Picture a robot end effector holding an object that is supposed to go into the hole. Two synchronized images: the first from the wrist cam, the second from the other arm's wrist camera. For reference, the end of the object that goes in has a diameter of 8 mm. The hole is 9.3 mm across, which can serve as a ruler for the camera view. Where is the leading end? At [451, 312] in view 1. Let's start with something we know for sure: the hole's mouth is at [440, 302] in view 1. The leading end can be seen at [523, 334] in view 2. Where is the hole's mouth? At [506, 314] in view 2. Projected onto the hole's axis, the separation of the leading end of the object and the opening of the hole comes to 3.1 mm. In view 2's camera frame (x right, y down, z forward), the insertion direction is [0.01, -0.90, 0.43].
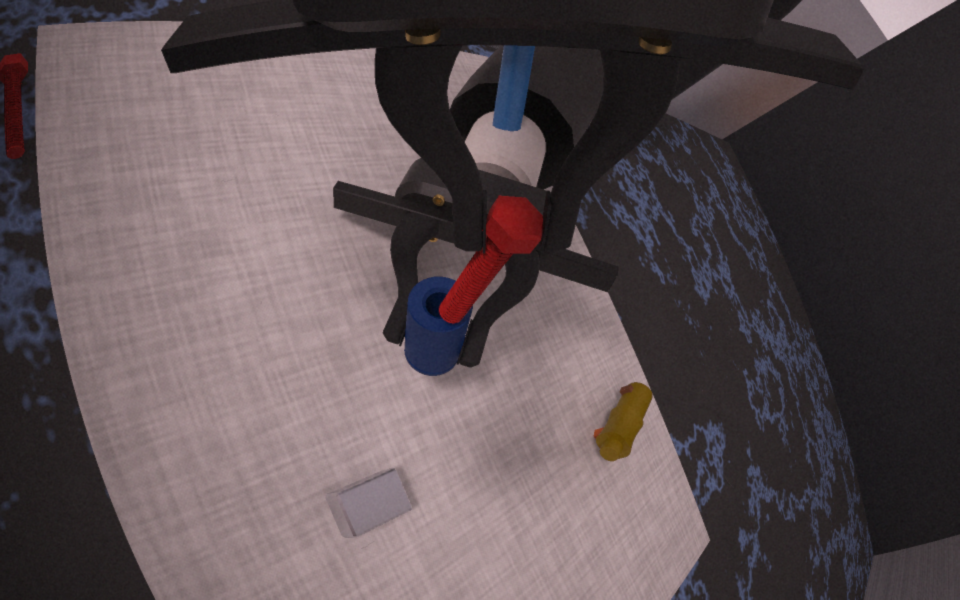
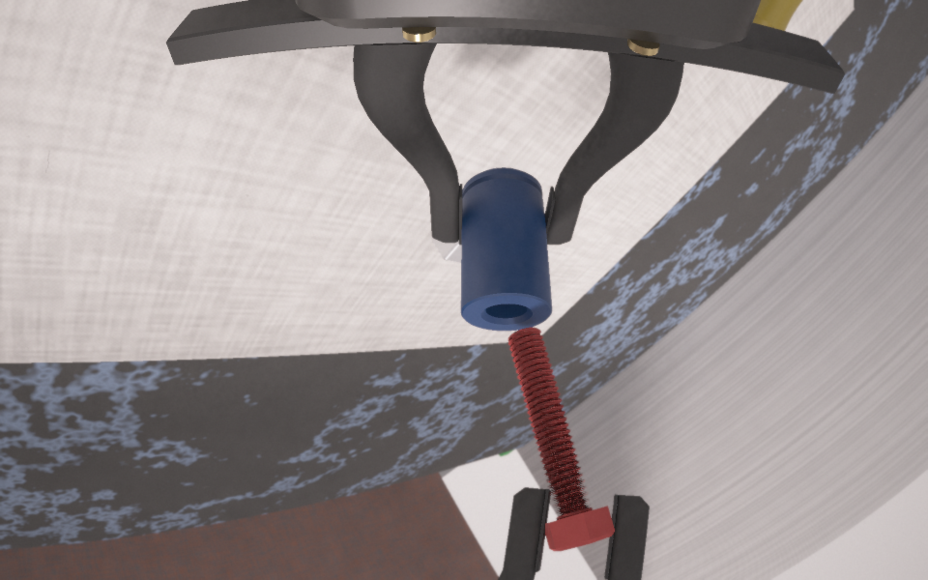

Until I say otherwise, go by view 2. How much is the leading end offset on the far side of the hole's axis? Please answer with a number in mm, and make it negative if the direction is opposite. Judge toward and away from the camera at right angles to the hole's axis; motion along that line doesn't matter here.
4
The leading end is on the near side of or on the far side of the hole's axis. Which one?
far side
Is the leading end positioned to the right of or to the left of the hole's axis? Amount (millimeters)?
right, 4 mm
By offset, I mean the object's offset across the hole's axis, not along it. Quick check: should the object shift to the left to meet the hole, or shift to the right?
It should shift to the left.
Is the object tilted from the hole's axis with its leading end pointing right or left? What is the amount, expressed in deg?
left, 13°
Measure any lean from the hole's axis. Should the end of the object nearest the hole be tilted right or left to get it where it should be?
right
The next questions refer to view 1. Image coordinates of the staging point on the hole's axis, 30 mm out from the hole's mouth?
[451, 243]
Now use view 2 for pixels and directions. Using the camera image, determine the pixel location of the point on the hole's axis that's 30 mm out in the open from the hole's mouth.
[509, 450]
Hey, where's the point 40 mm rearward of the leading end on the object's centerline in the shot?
[572, 508]
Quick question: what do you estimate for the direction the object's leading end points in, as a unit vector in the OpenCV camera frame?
[-0.22, -0.86, 0.46]
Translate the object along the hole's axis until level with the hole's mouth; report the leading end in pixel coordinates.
[523, 321]
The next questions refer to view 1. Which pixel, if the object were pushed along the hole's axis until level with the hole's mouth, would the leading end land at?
[449, 317]
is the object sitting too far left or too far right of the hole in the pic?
too far right
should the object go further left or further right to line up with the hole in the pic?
further left
